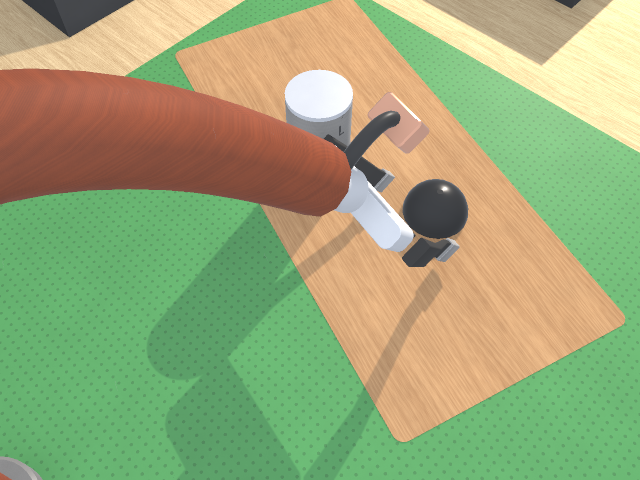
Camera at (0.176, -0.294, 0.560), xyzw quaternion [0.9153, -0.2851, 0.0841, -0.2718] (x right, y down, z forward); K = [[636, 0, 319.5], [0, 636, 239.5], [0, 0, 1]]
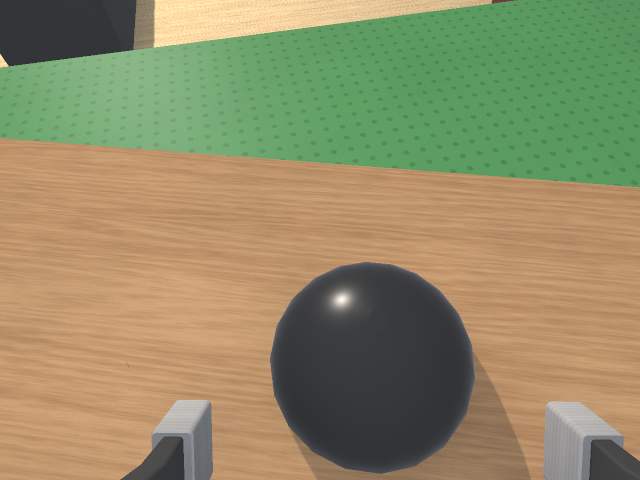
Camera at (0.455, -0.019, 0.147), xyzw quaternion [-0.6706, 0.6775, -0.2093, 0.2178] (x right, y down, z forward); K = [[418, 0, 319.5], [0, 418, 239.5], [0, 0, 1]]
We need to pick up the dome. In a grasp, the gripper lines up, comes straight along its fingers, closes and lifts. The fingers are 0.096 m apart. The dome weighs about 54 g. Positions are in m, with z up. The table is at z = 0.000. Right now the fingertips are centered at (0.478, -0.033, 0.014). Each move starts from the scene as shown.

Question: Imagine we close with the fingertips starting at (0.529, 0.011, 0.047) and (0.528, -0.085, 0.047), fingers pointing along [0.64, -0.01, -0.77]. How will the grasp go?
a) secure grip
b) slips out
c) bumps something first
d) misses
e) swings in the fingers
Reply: d

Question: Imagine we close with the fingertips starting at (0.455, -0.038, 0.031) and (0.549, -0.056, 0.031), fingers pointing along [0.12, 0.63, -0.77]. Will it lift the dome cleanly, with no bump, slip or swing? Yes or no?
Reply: No

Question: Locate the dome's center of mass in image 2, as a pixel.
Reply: (372, 347)

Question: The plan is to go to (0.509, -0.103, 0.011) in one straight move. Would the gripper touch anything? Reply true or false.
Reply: true
